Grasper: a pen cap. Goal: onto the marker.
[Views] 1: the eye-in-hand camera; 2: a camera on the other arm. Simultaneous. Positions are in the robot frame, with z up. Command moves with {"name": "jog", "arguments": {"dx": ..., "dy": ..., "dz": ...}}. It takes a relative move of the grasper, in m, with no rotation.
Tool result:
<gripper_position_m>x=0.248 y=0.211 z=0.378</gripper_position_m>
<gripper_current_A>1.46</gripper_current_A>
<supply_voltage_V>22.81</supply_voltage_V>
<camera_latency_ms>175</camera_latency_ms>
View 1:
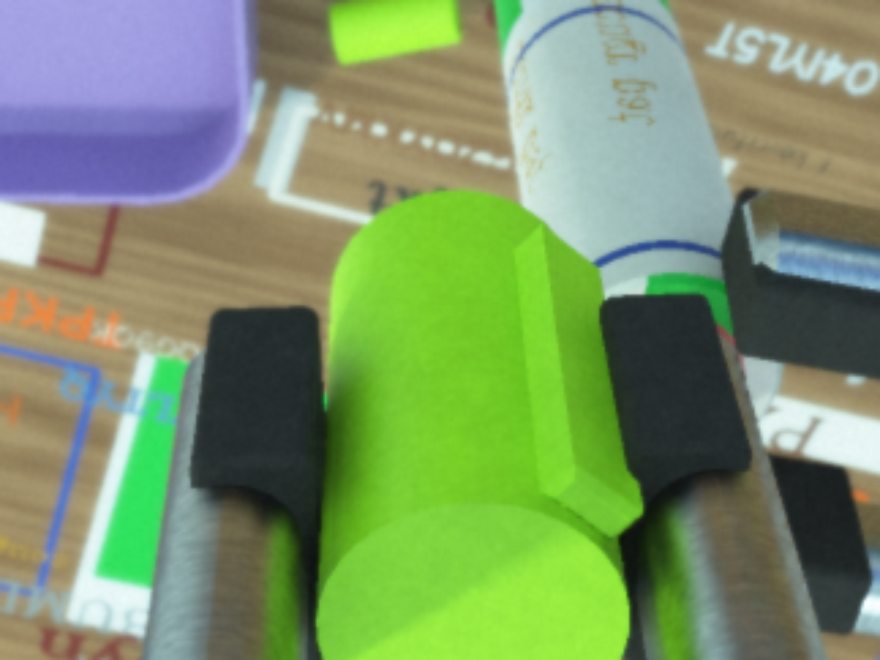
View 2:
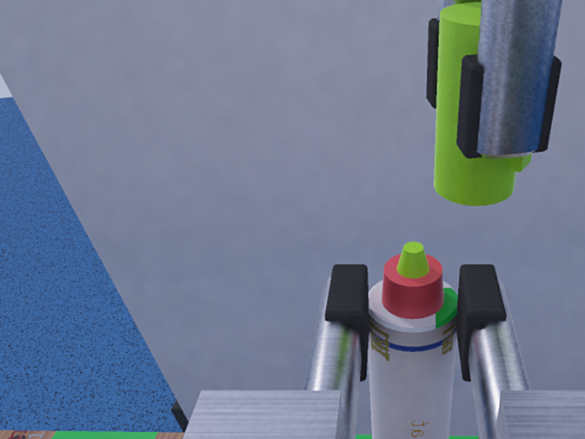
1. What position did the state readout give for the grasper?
x=0.248 y=0.211 z=0.378
